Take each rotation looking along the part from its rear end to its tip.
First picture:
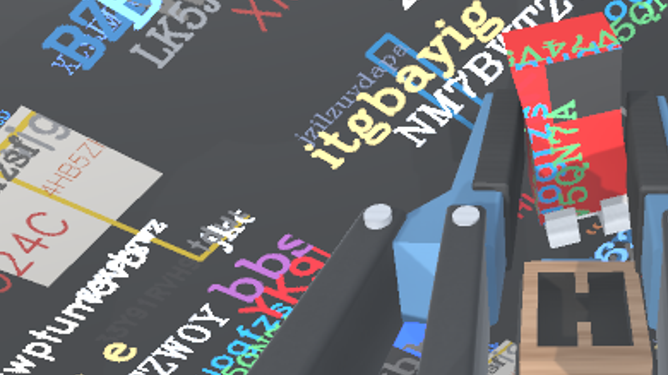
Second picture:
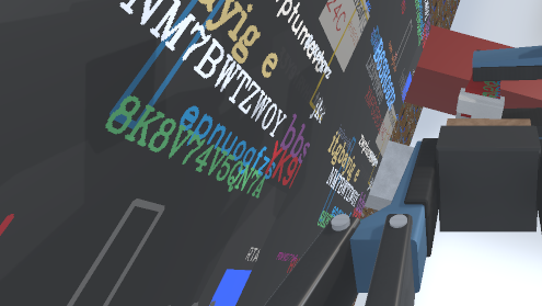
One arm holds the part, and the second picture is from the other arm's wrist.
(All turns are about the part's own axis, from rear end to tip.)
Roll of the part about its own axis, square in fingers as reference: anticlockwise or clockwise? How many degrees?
13.1° anticlockwise
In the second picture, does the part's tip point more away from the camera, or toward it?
toward
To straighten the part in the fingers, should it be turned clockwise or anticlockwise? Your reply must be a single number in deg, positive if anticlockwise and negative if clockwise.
-13.1
